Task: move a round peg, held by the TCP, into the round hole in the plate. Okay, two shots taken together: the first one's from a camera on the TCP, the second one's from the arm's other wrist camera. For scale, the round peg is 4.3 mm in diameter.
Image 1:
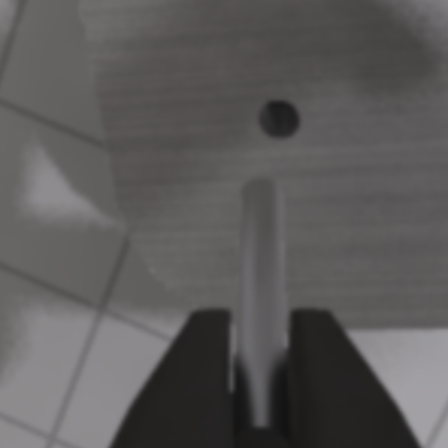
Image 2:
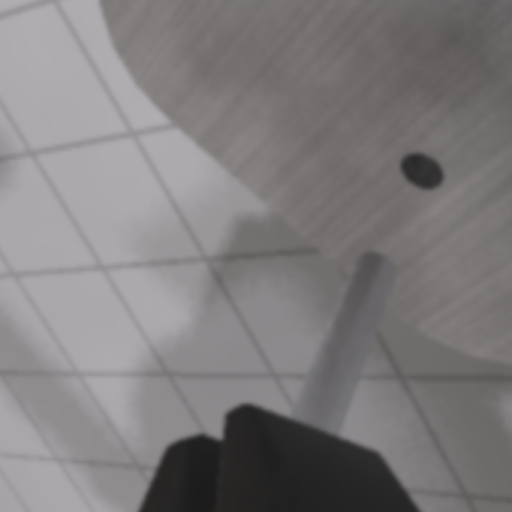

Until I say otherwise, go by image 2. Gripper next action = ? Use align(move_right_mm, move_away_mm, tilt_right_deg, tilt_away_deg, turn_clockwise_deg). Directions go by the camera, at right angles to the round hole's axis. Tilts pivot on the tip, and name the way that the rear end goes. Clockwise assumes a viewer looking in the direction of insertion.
align(-0.7, -0.3, -4, 7, 0)
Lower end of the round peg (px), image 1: [261, 196]
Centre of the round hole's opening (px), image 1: [279, 119]
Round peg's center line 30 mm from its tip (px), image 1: [260, 428]
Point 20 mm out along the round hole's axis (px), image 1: [254, 216]
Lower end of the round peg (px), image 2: [376, 269]
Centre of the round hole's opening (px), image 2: [421, 171]
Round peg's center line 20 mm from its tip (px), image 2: [313, 425]
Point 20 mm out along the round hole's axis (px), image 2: [352, 298]
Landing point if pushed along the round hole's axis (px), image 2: [426, 176]
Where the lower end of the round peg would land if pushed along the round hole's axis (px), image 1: [279, 125]
